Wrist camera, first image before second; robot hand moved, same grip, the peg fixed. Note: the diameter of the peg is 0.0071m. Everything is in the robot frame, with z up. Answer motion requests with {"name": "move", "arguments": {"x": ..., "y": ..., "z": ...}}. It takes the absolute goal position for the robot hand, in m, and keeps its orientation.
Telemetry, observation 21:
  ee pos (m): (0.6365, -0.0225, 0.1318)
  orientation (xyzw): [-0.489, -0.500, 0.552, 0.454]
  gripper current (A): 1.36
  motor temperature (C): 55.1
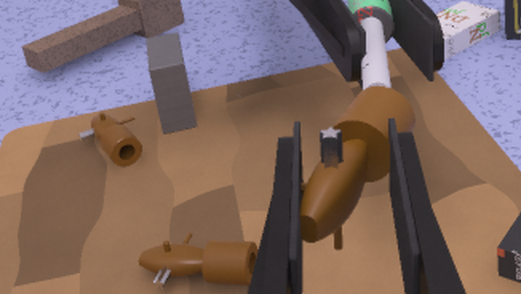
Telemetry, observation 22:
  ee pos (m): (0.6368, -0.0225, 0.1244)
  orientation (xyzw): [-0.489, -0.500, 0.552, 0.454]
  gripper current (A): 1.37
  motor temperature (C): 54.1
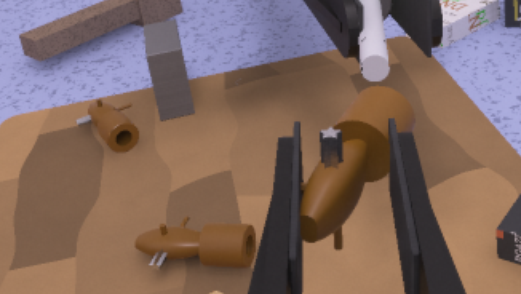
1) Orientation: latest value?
[-0.489, -0.500, 0.552, 0.454]
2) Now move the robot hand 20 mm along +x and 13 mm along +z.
{"name": "move", "arguments": {"x": 0.6568, "y": -0.0225, "z": 0.1374}}
